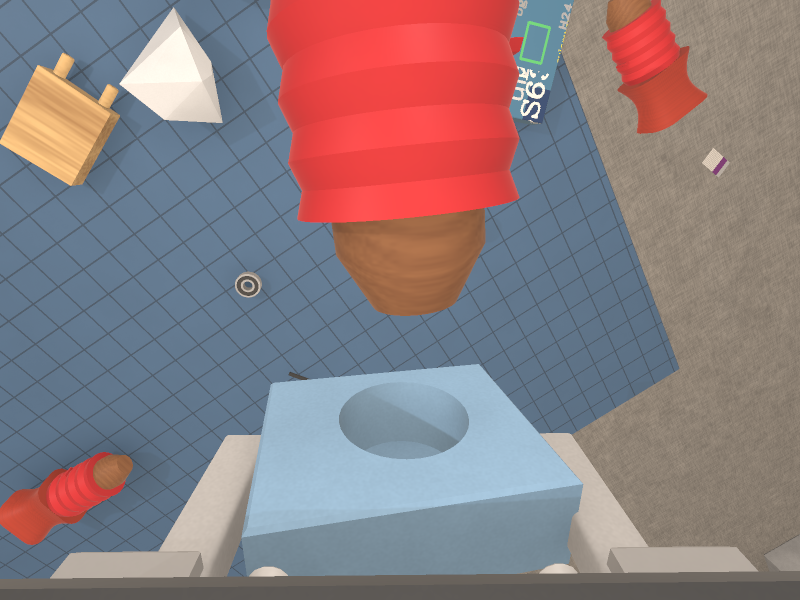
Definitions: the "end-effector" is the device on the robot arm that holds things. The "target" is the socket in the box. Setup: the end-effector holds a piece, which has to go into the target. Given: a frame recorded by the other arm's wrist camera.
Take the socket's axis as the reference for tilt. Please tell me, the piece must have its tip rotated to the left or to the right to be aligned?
To the left.
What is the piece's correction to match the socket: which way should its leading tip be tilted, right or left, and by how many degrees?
Left, 6 degrees
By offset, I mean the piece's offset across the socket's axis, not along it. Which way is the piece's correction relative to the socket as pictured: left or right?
Left
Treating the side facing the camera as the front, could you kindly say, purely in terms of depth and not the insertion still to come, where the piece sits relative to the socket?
In front of it
